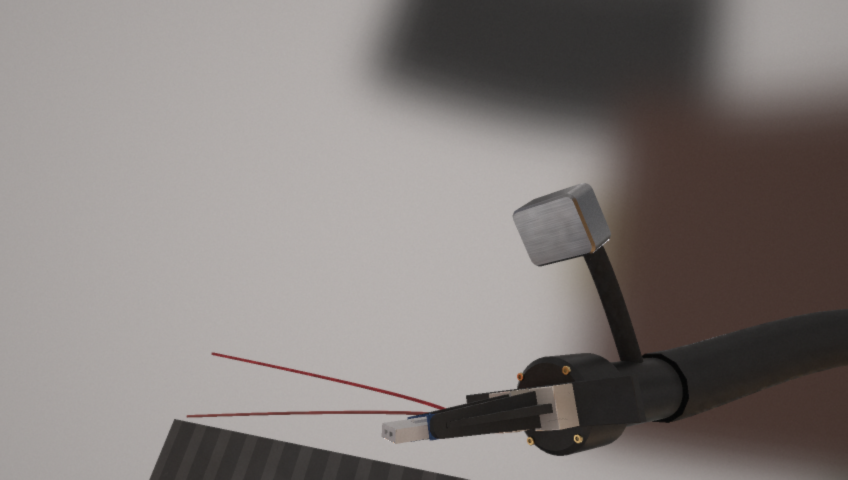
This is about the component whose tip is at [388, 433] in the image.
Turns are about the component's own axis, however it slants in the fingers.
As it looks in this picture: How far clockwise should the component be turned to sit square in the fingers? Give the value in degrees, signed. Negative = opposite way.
-17.3
